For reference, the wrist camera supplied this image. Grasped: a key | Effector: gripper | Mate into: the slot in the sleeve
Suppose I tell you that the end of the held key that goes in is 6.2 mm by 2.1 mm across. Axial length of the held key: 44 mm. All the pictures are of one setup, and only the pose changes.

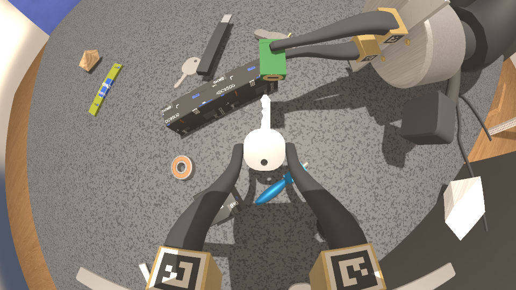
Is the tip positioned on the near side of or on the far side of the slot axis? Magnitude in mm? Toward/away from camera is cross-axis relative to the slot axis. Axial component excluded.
0 mm

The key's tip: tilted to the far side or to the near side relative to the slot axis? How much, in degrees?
0°
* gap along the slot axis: 11 mm

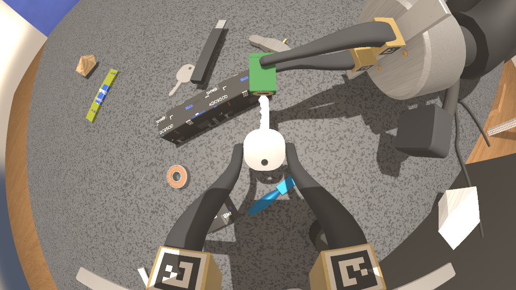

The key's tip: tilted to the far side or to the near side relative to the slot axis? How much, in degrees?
0°
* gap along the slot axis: 1 mm

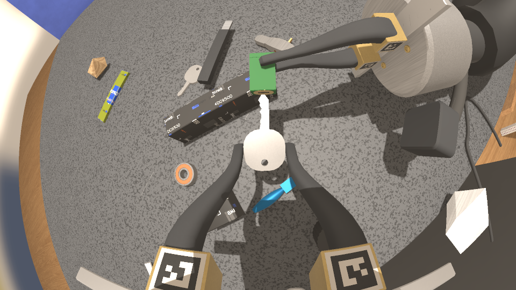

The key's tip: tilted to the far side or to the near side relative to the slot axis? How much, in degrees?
2° to the near side
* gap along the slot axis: 2 mm

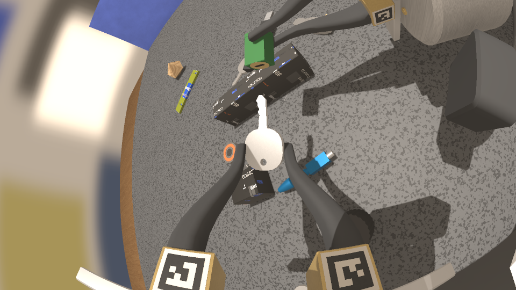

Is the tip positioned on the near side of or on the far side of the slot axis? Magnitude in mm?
2 mm to the near side

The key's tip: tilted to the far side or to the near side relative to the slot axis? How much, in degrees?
3° to the far side
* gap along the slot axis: 20 mm

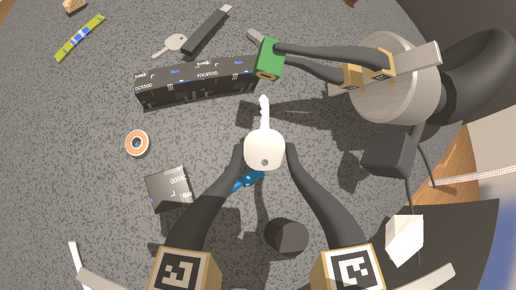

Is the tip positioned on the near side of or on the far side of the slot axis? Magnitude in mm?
1 mm to the far side

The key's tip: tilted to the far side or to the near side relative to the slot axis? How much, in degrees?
4° to the near side
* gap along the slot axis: 12 mm

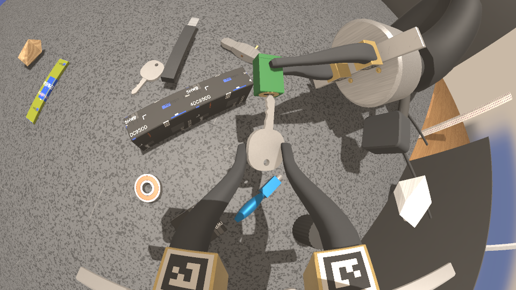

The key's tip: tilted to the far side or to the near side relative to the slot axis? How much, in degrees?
3° to the near side
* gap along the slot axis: 1 mm

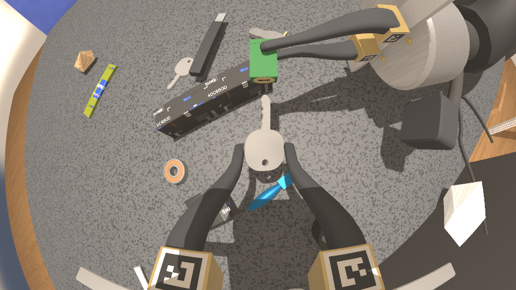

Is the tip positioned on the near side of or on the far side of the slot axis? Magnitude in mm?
5 mm to the far side

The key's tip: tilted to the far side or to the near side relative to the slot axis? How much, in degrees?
2° to the near side
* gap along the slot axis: 7 mm

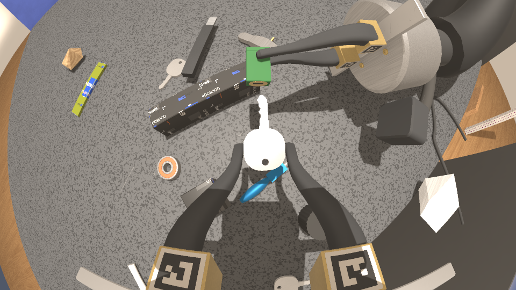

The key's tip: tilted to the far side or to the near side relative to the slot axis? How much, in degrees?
3° to the far side
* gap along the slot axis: 10 mm
